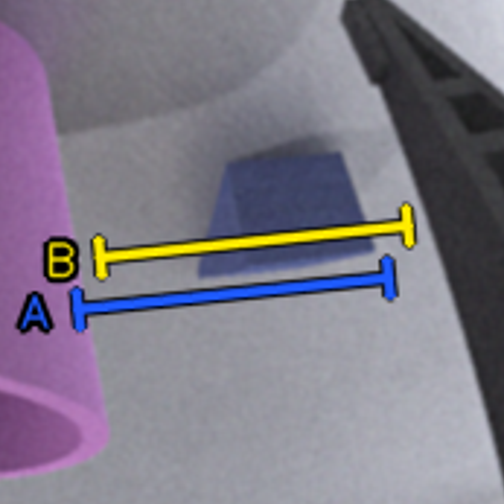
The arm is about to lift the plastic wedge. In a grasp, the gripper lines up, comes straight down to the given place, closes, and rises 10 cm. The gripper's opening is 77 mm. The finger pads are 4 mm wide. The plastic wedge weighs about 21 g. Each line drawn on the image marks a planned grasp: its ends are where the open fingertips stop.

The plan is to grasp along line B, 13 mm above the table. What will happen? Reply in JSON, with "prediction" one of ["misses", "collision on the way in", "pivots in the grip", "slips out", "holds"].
{"prediction": "holds"}
